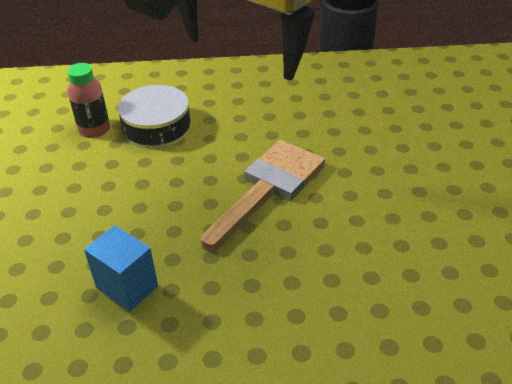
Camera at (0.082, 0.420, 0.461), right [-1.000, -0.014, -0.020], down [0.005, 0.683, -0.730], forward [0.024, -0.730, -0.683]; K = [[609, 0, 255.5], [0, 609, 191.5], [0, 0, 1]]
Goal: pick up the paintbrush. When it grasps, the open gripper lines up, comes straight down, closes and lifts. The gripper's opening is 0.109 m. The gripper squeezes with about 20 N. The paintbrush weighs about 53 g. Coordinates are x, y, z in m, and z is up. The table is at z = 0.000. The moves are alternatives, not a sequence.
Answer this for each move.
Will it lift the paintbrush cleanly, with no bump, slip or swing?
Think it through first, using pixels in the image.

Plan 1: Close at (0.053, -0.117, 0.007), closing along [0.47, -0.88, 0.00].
Open fingertips: (273, 135) and (320, 188)
Their height above the table: 0.007 m
Way in: clear.
The fingers overlap it by 0.005 m from their tips.
Width at the pads: 0.069 m
Once gripped, the pads press on it about 15° from head-on.
Weight: about 53 g
Center of mass: (269, 184), 0.050 m horizontally from the middle of where it's gripped
The pads can hold that.
Answer: Yes.

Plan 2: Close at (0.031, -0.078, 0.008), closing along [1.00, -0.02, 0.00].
Open fingertips: (266, 182) and (366, 182)
Their height above the table: 0.008 m
Way in: a finger hits the paintbrush at (261, 178).
Answer: No.

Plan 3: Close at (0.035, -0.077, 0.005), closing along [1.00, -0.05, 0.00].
Open fingertips: (263, 184) and (362, 186)
Their height above the table: 0.005 m
Way in: a finger hits the paintbrush at (258, 178).
Answer: No.

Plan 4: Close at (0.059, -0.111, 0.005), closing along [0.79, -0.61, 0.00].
Open fingertips: (253, 147) and (330, 184)
Their height above the table: 0.005 m
Way in: clear.
The fingers overlap it by 0.007 m from their tips.
Width at the pads: 0.061 m
Once gripped, the pads press on it head-on.
Weight: about 53 g
Center of mass: (269, 184), 0.041 m horizontally from the middle of where it's gripped
The pads can hold that.
Answer: Yes.

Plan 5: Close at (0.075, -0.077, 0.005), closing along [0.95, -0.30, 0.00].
Open fingertips: (230, 175) and (324, 195)
Their height above the table: 0.005 m
Way in: clear.
The fingers overlap it by 0.008 m from their tips.
Width at the pads: 0.055 m
Once gripped, the pads press on it about 20° from head-on.
Weight: about 53 g
Center of mass: (269, 184), 0.002 m horizontally from the middle of where it's gripped
The pads can hold that.
Answer: Yes.

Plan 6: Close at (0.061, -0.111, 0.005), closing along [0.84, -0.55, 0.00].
Open fingertips: (249, 148) and (330, 182)
Their height above the table: 0.005 m
Way in: clear.
The fingers overlap it by 0.007 m from their tips.
Width at the pads: 0.061 m
Once gripped, the pads press on it head-on.
Weight: about 53 g
Center of mass: (269, 184), 0.040 m horizontally from the middle of where it's gripped
The pads can hold that.
Answer: Yes.

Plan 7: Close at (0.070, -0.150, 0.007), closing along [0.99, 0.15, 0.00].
Open fingertips: (235, 147) and (325, 138)
Their height above the table: 0.007 m
Way in: clear.
The fingers overlap it by 0.005 m from their tips.
They meet a corner or a slope.
That's too steep for friction to hold.
Answer: No.

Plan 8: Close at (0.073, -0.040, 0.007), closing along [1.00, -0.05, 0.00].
Open fingertips: (227, 206) and (330, 209)
Their height above the table: 0.007 m
Way in: clear.
The fingers overlap it by 0.005 m from their tips.
Width at the pads: 0.018 m
Once gripped, the pads press on it about 10° from head-on.
Weight: about 53 g
Center of mass: (269, 184), 0.044 m horizontally from the middle of where it's gripped
The pads can hold that.
Answer: Yes.
